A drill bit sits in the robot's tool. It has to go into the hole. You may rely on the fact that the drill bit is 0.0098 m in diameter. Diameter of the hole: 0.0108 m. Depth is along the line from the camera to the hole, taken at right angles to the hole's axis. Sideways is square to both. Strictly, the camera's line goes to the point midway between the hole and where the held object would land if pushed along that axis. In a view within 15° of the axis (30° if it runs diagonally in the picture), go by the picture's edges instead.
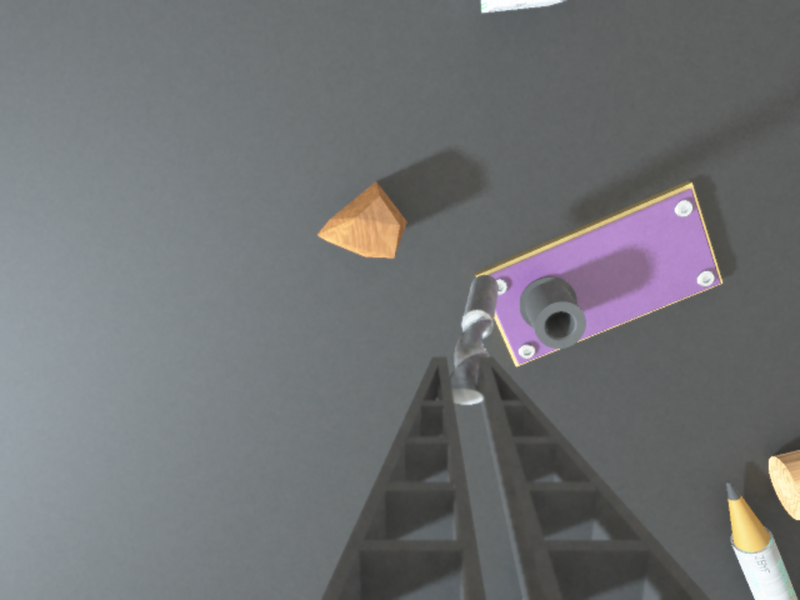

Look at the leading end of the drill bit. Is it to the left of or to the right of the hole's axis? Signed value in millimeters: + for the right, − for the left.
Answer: -18.6
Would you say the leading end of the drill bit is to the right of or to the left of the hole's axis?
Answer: Left
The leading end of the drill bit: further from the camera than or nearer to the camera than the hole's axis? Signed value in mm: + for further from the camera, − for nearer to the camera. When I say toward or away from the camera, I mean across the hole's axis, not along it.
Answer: -27.1
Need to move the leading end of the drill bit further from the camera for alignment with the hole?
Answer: Yes
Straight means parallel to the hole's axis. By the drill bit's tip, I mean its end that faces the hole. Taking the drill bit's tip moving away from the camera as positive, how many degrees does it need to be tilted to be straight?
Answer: -4.9°
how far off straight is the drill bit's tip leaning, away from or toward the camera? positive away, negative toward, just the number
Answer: +4.9°
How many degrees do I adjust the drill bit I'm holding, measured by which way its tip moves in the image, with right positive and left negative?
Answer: -9.3°
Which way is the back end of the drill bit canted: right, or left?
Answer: It's canted left.
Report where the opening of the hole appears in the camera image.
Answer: [560, 325]
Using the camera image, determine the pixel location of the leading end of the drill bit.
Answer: [485, 286]
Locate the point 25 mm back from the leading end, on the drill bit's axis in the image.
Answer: [480, 311]
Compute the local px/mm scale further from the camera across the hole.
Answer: 2.4
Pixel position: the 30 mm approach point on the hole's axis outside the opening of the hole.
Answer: [581, 361]
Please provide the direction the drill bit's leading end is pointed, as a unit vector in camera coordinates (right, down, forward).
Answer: [0.18, -0.35, 0.92]
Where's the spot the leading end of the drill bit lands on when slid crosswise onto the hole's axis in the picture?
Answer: [561, 326]
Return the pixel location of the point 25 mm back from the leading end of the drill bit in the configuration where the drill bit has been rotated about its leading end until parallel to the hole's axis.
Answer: [494, 312]
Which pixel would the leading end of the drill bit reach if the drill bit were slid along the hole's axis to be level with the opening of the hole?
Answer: [484, 285]
